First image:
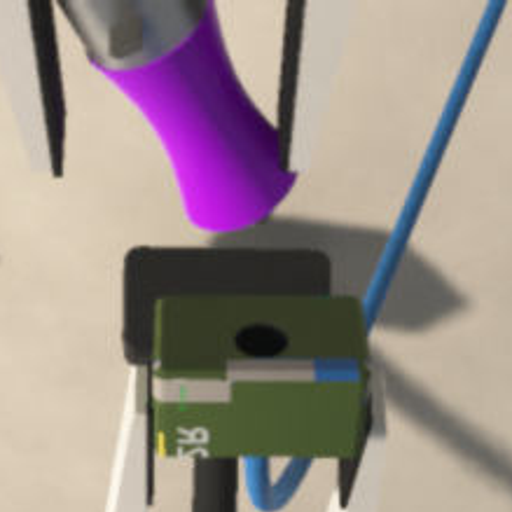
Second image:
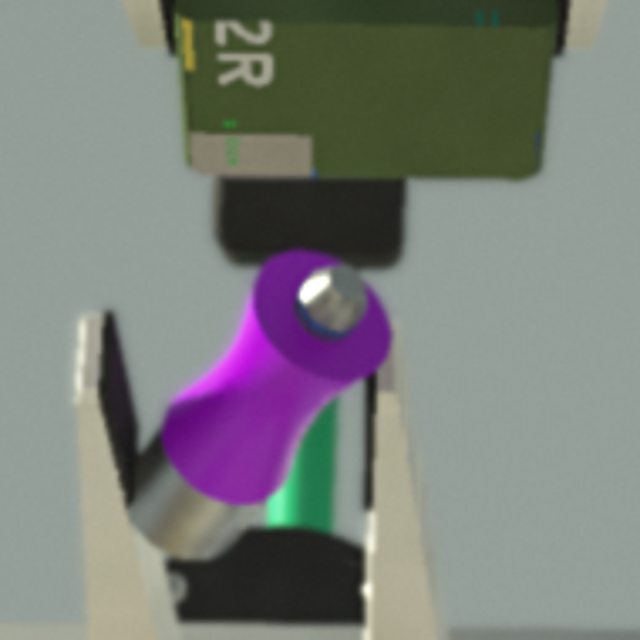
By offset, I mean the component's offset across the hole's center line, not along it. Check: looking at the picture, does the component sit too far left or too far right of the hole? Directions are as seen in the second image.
Too far left

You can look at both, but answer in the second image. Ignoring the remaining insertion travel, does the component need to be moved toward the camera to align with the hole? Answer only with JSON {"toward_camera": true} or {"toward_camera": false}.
{"toward_camera": true}

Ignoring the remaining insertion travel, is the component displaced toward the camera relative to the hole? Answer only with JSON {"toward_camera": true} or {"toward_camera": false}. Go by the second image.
{"toward_camera": false}

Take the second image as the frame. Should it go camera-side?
Yes.

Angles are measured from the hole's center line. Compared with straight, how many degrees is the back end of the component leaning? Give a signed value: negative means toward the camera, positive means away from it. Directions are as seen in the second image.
+11.1°

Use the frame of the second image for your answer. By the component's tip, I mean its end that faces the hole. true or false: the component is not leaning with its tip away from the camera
true

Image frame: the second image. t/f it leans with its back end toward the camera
false

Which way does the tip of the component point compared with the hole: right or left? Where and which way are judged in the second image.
Right

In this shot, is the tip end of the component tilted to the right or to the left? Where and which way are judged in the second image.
It's tilted to the right.

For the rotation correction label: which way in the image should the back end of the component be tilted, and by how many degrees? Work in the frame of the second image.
Right, 24.9°
